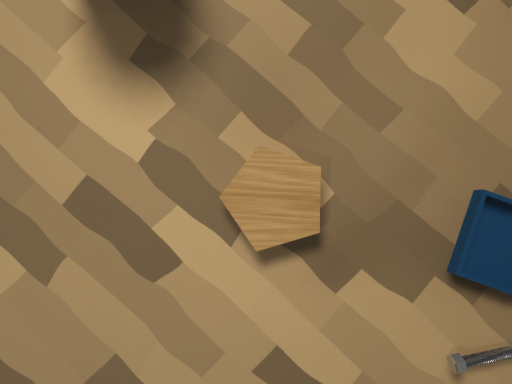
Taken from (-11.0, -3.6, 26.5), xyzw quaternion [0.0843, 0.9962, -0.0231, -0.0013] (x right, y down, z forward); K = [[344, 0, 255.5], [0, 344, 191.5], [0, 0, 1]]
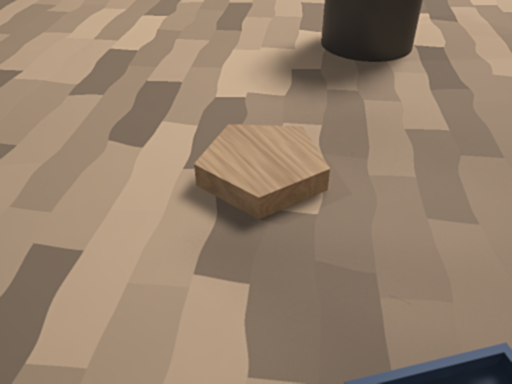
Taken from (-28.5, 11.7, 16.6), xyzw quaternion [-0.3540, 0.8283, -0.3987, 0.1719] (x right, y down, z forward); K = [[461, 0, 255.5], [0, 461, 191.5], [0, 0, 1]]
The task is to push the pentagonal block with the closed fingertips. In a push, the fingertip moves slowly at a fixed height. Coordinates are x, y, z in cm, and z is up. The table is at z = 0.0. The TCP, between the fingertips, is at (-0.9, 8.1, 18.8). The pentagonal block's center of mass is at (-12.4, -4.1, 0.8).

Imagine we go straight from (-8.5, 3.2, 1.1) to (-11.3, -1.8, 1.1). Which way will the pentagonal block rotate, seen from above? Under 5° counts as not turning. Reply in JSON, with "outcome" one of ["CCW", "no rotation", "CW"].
{"outcome": "no rotation"}
